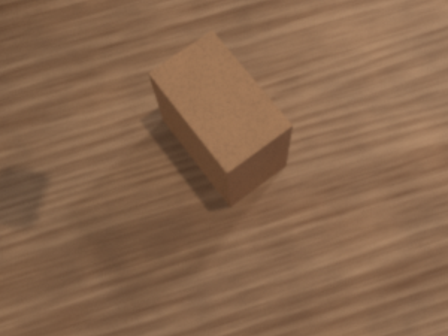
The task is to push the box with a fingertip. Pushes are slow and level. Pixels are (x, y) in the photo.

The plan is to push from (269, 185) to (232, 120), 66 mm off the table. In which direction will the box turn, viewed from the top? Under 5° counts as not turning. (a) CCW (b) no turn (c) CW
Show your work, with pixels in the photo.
In the photo, it goes mostly up.
The center of mass is at (221, 122). Projected to the push's height, it's at (220, 106).
The push's line passes through the center of mass.
Pushing up, through the center of mass, slides it with almost no turn.
Answer: b
